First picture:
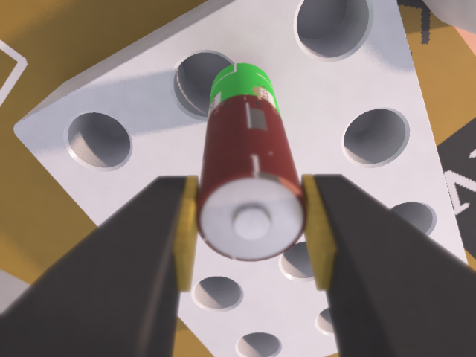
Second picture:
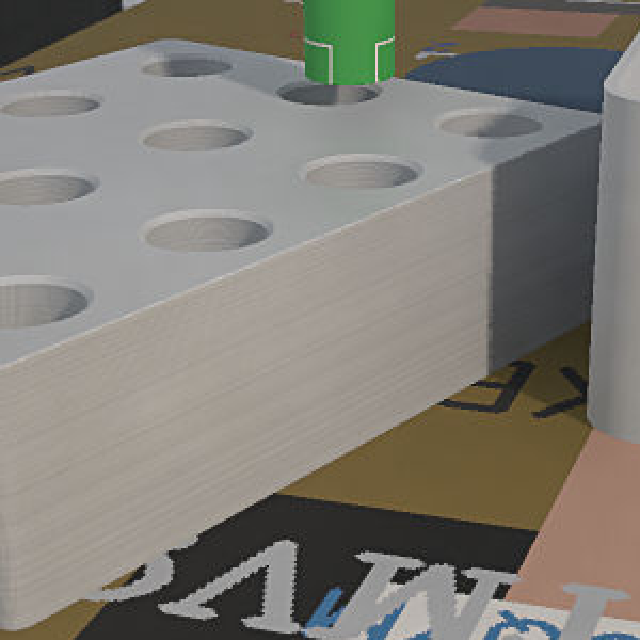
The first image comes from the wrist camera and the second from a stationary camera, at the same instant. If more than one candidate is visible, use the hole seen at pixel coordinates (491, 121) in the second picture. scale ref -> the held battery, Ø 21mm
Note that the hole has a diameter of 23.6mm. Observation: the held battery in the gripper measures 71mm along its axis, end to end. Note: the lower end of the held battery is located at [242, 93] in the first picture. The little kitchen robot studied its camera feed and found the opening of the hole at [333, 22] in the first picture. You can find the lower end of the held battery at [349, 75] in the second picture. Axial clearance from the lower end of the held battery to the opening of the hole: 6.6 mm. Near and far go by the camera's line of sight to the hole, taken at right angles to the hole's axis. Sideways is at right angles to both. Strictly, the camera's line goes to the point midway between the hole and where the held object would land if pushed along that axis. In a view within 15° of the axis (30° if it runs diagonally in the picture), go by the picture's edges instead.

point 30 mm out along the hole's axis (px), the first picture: [358, 43]
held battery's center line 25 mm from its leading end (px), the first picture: [244, 123]
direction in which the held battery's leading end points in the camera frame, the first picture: [-0.02, -0.53, 0.85]
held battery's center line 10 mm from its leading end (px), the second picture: [349, 32]
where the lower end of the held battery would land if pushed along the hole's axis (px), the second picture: [350, 103]
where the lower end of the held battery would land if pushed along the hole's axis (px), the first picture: [241, 87]
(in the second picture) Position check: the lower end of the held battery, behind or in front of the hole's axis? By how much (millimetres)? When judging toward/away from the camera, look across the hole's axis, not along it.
behind, 17.1 mm
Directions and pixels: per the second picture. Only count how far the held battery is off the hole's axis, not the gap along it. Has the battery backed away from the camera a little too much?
Yes
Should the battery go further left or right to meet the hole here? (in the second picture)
right
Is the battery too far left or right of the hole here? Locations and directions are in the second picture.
left
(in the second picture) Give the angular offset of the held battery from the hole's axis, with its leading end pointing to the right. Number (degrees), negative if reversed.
-0.2
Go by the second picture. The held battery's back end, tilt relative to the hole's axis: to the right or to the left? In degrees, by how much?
right, 0.2°
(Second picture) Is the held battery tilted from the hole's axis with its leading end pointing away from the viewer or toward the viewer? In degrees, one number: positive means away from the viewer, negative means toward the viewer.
0.3
